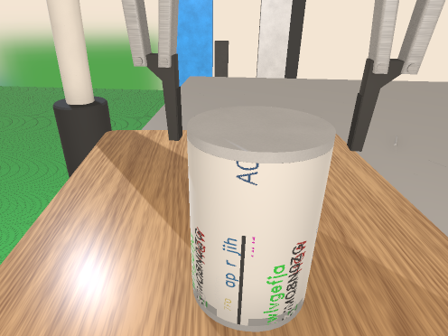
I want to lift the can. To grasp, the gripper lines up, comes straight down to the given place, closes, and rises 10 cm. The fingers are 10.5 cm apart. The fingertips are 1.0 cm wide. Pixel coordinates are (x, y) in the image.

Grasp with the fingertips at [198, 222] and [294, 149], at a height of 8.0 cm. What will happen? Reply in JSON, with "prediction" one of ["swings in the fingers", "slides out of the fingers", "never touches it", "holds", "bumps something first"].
{"prediction": "holds"}
